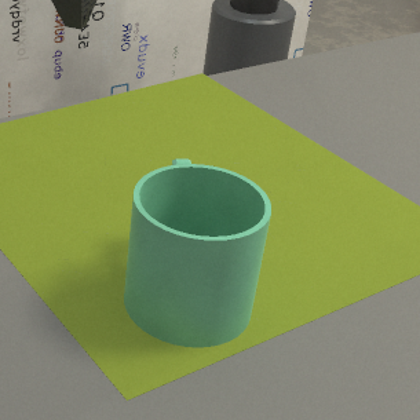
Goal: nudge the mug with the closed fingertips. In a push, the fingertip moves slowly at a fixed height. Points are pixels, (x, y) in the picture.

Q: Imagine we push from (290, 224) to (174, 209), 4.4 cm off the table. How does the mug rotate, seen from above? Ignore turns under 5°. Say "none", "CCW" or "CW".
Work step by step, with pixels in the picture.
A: In the picture, it goes mostly left.
The center of mass is at (191, 255). Projected to the push's height, it's at (193, 241).
The push's line passes above the center of mass.
Pushing left, above the center of mass, turns it counterclockwise.
Answer: CCW
